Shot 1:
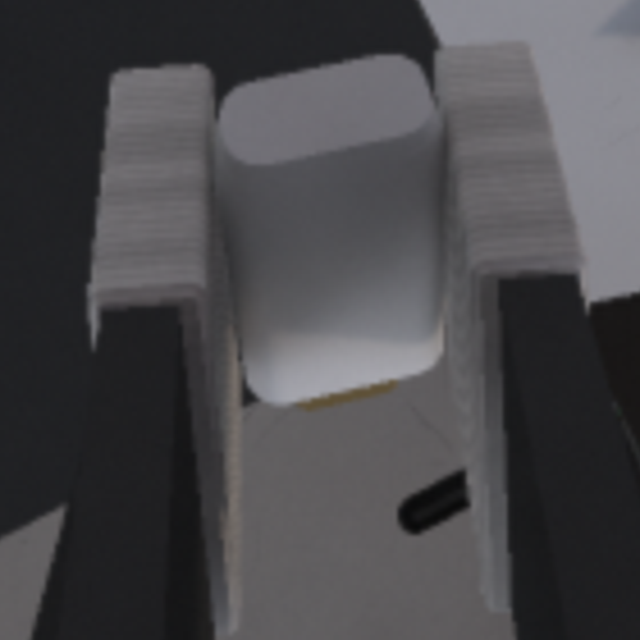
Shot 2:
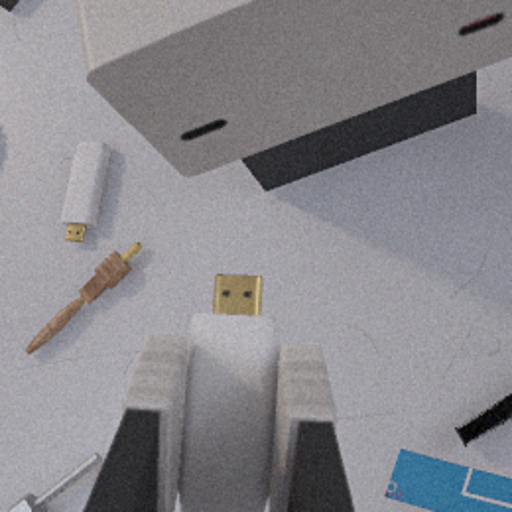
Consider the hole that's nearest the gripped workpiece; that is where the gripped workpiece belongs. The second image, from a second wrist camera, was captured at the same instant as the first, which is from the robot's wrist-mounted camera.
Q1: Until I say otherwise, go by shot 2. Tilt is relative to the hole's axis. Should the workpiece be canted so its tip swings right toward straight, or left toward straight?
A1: Left
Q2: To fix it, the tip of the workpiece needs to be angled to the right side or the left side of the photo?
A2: It needs to be angled to the left side.
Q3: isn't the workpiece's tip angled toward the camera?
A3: yes
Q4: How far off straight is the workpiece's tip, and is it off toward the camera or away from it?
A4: 9°, toward the camera
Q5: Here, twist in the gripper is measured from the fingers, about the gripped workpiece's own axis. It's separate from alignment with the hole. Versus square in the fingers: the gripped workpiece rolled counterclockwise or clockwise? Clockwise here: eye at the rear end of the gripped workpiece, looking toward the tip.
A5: counterclockwise
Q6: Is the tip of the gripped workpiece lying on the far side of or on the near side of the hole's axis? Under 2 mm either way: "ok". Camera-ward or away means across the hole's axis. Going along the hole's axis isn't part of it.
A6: far side
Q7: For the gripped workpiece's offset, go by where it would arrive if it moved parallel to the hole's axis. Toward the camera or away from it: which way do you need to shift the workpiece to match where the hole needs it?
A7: Toward
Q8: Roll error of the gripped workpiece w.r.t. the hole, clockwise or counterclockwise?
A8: clockwise
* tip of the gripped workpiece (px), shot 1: [345, 387]
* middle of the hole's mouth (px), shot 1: [444, 499]
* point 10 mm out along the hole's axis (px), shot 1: [411, 481]
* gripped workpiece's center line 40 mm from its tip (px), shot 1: [326, 126]
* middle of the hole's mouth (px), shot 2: [203, 130]
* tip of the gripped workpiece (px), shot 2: [239, 275]
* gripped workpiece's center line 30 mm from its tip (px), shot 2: [226, 452]
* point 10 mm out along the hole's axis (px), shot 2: [216, 178]
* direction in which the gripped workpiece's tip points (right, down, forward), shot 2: [0.07, -0.97, 0.25]
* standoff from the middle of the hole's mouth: 26.7 mm
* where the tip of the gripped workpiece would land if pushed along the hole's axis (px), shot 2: [204, 142]
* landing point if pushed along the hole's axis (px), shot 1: [440, 446]
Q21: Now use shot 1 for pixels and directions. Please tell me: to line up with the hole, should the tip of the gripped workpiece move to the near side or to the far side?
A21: near side
